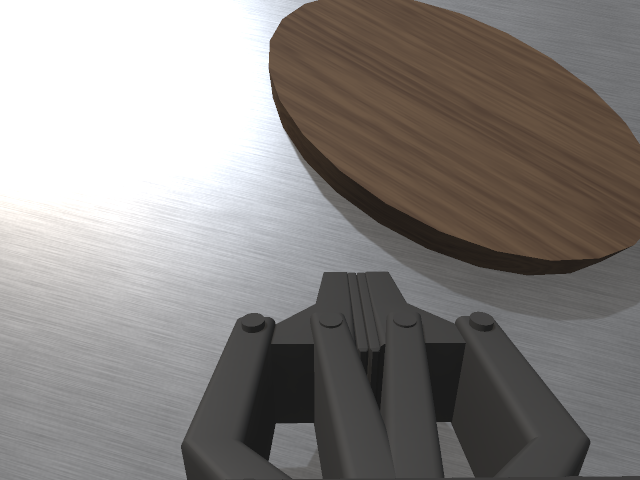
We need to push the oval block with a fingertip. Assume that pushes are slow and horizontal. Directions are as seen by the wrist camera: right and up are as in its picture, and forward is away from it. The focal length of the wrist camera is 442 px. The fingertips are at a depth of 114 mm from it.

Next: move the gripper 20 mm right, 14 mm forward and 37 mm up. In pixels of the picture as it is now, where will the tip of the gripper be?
(418, 172)

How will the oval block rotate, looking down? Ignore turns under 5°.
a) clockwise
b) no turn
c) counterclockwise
b
